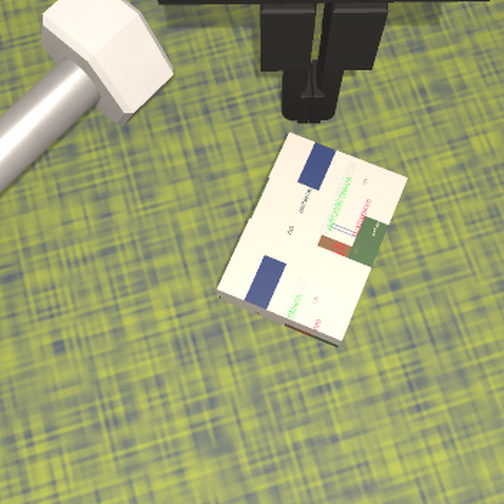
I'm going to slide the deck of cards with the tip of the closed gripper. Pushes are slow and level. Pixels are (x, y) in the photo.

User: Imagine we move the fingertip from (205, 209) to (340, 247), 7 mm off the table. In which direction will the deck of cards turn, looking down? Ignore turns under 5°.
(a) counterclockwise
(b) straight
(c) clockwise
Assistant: b
